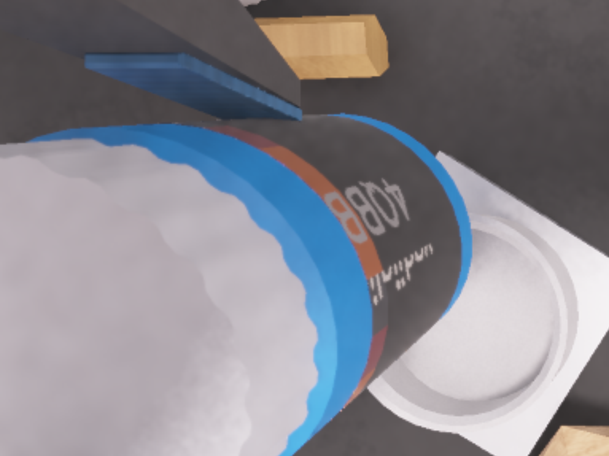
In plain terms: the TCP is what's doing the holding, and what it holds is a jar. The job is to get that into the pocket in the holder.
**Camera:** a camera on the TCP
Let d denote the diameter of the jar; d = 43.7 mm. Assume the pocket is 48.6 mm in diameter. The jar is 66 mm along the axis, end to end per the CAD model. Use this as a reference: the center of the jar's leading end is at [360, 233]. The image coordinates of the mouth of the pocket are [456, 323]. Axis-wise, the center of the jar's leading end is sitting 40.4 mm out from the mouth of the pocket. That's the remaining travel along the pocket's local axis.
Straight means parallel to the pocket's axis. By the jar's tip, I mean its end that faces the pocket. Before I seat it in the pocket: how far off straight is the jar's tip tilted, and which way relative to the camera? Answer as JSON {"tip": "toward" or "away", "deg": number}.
{"tip": "toward", "deg": 4.1}
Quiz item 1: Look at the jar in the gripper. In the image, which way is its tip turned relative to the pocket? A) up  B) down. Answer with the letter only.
A
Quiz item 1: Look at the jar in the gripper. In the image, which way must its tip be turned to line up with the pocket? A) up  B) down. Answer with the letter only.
B
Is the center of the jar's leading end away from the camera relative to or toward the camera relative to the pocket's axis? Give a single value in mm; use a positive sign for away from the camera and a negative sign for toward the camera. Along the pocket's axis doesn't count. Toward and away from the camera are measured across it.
+0.5
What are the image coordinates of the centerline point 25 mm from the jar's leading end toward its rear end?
[284, 265]
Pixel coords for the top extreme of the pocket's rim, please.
[434, 228]
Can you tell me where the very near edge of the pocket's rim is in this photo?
[550, 305]
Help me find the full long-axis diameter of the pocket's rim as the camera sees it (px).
195
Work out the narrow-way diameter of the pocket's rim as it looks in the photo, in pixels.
188
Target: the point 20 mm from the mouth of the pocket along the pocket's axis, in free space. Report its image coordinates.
[428, 335]
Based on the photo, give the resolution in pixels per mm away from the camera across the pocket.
4.0
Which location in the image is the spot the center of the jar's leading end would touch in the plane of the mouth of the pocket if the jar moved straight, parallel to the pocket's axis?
[433, 233]
